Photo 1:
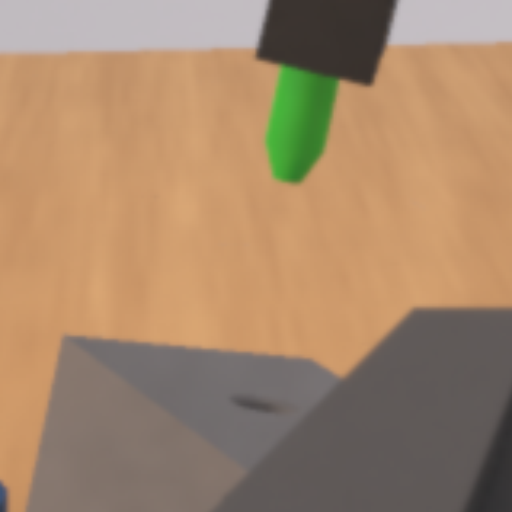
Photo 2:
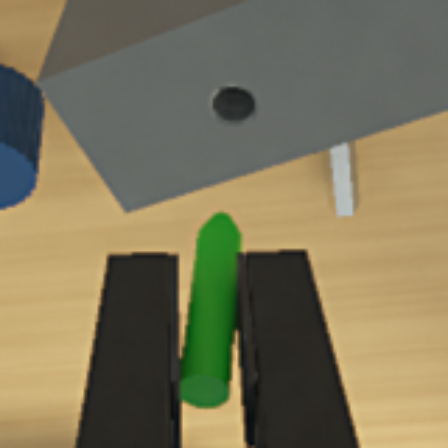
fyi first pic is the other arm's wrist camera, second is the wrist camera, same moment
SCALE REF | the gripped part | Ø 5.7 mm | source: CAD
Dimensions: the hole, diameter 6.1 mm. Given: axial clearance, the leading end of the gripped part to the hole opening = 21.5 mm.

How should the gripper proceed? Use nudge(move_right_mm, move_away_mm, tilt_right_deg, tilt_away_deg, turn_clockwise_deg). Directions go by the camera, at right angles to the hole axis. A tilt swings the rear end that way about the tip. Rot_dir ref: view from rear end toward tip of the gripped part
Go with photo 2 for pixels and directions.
nudge(0.0, -2.4, 0, 0, 0)
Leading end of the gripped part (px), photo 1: (287, 181)
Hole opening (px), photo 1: (265, 404)
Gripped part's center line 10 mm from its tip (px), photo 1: (309, 79)
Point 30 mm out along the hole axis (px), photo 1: (330, 99)
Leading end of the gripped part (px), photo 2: (221, 219)
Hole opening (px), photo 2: (233, 106)
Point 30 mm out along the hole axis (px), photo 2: (218, 251)
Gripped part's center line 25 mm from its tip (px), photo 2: (205, 371)
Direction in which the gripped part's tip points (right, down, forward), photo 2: [0.09, -0.64, 0.76]
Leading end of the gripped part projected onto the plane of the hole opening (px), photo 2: (232, 120)
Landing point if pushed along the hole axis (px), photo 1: (240, 399)
